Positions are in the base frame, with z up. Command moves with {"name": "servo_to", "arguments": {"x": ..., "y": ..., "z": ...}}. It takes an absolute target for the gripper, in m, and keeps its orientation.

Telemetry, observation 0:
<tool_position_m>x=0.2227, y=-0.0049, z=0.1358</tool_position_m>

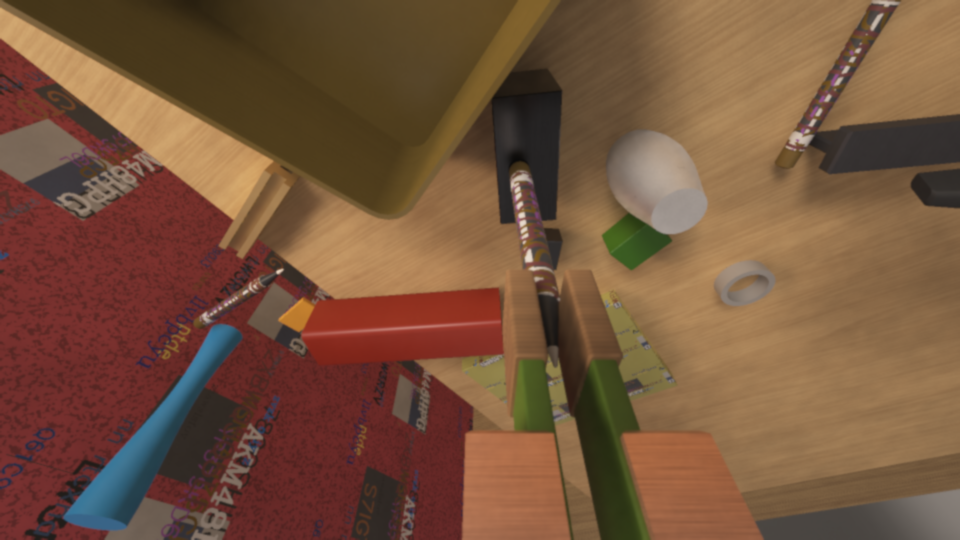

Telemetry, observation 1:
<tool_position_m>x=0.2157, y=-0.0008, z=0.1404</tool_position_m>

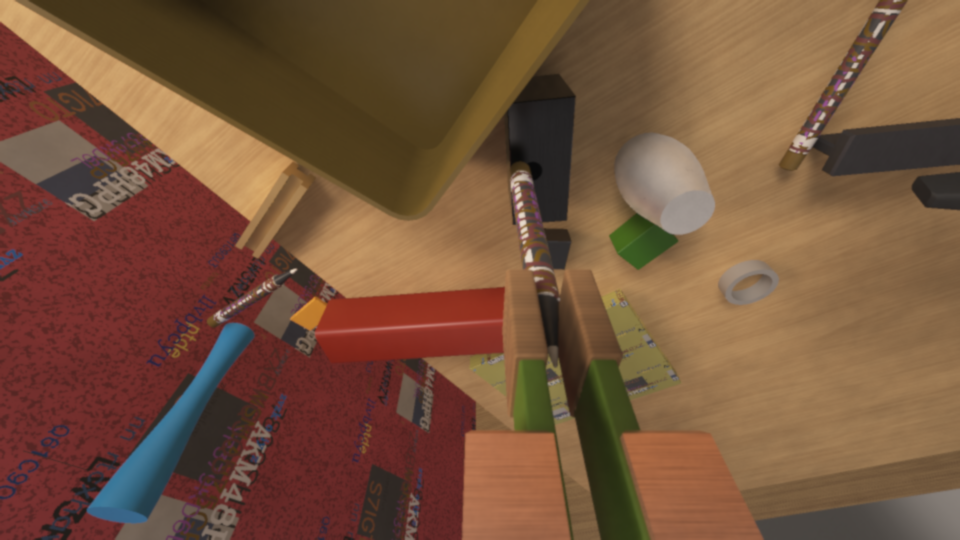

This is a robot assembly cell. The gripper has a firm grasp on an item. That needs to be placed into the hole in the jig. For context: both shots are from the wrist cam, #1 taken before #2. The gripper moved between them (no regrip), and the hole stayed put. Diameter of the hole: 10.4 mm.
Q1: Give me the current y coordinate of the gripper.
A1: -0.0008

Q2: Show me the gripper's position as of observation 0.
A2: x=0.2227, y=-0.0049, z=0.1358
